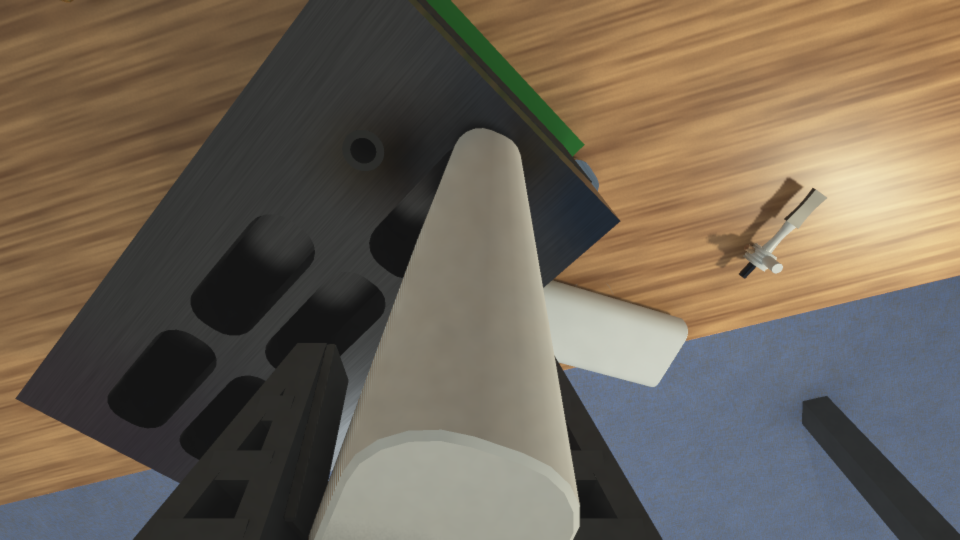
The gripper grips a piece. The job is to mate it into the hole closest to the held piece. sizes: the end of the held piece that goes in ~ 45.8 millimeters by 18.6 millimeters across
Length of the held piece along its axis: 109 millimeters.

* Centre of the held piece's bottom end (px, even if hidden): (465, 208)
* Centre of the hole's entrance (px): (437, 215)
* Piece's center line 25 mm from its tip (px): (459, 243)
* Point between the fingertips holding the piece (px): (425, 362)
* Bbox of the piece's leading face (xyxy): [417, 129, 518, 276]
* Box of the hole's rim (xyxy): [369, 143, 507, 278]
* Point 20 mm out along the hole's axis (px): (433, 243)
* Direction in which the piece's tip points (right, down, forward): [0.04, -0.44, 0.90]
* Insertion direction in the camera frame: [-0.03, -0.45, 0.89]
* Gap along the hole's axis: 3.5 mm
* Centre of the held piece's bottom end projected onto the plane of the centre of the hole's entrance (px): (465, 204)
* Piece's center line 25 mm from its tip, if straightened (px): (466, 244)

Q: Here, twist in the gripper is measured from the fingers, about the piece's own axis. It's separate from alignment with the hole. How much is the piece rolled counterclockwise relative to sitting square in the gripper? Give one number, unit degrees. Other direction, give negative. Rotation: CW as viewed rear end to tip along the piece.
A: -23

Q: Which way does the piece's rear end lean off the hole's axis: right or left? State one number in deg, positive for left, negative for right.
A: +4

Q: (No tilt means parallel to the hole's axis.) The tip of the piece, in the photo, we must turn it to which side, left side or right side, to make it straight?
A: left

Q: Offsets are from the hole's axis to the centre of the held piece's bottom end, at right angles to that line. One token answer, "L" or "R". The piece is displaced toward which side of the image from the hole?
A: R

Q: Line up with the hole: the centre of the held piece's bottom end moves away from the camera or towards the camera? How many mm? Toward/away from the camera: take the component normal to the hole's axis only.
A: 3.8 mm away

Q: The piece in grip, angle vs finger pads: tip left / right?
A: Right

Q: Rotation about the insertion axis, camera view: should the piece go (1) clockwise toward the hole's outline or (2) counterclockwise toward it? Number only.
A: 1

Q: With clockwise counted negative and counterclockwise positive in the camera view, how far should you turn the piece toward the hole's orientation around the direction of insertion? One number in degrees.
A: -22°

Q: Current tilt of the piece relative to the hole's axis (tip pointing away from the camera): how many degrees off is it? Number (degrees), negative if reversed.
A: 0

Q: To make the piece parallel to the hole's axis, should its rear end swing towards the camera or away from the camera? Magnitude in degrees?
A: 0°
